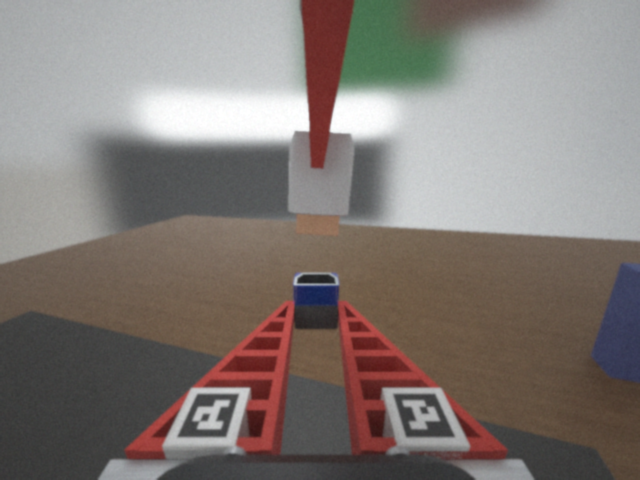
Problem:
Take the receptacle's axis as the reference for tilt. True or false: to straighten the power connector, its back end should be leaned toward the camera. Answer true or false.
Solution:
false

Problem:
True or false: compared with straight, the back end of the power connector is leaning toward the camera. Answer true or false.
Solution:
true

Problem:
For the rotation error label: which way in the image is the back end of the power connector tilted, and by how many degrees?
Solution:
Right, 3.0°

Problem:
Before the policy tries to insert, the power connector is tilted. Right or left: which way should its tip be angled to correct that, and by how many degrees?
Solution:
Right, 3.0 degrees

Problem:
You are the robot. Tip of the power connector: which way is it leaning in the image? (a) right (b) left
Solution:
b

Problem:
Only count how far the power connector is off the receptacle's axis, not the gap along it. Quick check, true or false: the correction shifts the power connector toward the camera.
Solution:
False

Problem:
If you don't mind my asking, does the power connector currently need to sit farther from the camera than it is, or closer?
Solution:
farther
